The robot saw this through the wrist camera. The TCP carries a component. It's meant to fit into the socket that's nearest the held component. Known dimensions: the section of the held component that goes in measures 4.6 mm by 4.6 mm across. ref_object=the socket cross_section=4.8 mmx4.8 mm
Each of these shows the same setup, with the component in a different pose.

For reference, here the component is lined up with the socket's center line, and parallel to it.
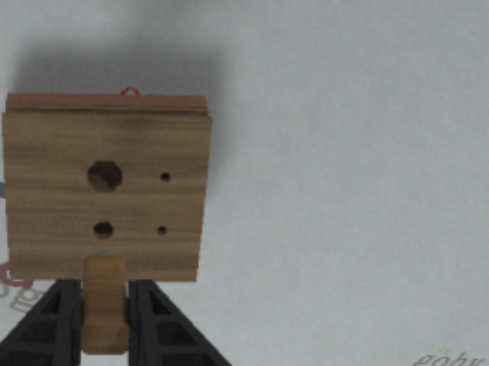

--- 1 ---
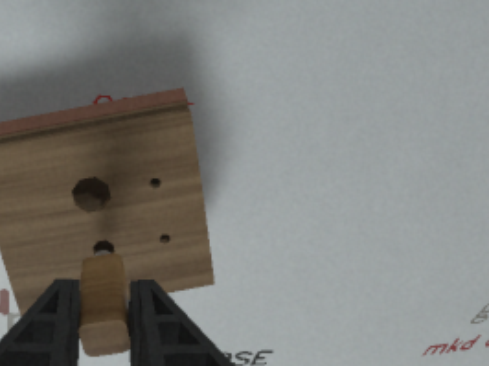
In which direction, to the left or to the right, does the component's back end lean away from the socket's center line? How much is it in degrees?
0.0°

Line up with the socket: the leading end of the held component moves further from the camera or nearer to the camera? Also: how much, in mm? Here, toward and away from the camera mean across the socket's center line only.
0 mm

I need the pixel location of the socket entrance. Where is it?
(103, 249)

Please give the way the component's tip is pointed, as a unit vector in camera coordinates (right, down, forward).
[0.00, -0.33, 0.94]

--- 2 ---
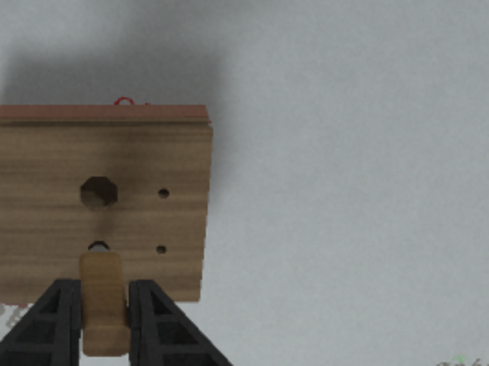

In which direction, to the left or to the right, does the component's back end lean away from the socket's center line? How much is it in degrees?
2.9° right

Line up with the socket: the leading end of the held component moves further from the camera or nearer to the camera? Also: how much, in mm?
1 mm further

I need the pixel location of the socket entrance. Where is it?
(99, 250)

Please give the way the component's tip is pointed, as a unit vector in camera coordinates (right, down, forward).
[-0.05, -0.40, 0.92]

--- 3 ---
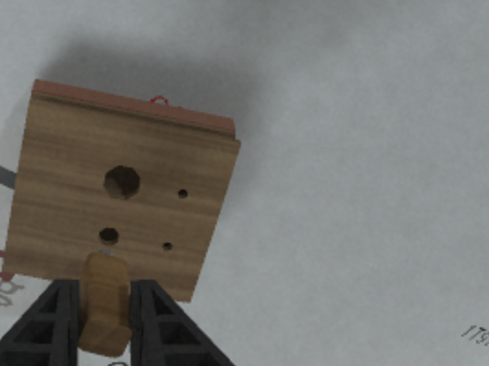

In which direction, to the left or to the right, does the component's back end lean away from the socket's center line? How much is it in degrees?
0.1° right

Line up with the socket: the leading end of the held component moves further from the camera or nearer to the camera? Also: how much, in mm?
1 mm nearer

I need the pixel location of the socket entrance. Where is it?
(108, 236)

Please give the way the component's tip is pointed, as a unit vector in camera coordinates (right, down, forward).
[0.00, -0.34, 0.94]

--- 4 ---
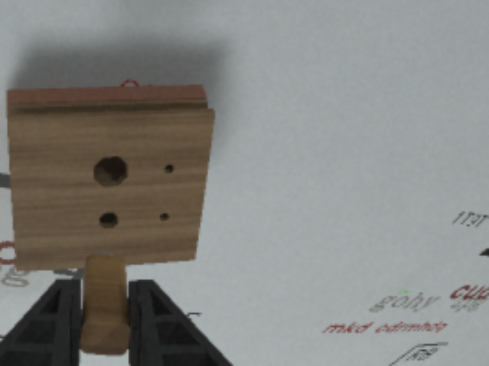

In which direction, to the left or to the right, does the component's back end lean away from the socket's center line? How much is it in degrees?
5.8° left

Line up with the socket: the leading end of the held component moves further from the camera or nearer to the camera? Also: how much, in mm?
3 mm further

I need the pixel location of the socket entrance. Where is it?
(108, 220)

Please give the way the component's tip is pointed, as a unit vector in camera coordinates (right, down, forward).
[0.00, -0.33, 0.94]
